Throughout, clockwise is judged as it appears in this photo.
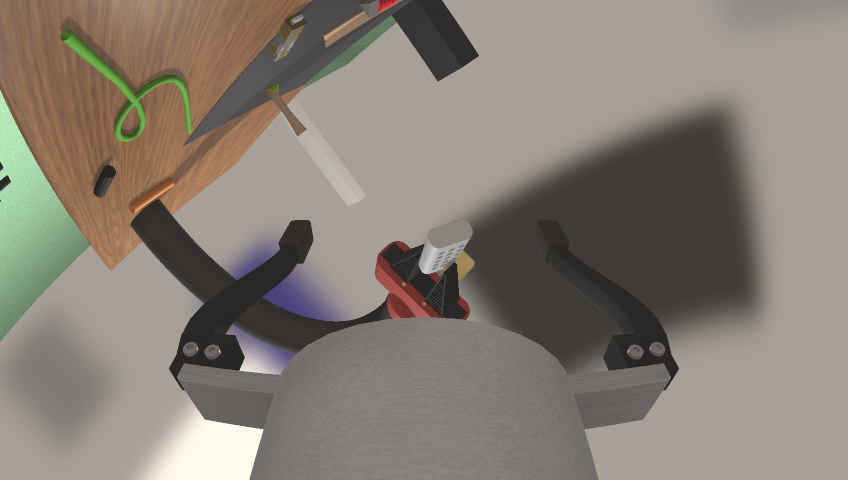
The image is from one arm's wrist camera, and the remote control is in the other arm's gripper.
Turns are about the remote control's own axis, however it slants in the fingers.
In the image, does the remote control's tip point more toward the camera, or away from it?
toward

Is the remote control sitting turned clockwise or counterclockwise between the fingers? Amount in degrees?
clockwise, 24.4°
